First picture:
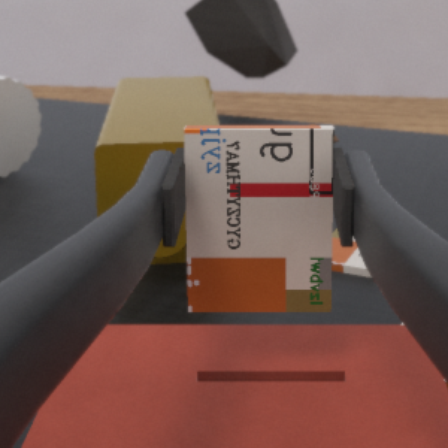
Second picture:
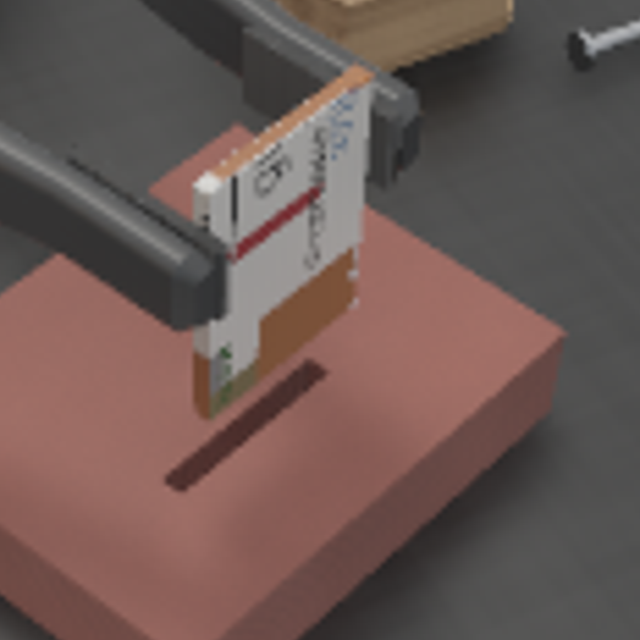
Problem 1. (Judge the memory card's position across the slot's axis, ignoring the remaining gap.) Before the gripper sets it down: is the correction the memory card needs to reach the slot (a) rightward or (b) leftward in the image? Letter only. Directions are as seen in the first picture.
a
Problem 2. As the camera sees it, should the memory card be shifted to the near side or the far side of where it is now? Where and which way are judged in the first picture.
the near side
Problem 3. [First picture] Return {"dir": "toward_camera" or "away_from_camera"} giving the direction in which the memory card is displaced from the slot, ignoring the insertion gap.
{"dir": "away_from_camera"}
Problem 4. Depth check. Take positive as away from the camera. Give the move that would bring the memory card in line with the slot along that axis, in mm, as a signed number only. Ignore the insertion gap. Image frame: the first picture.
-2.4
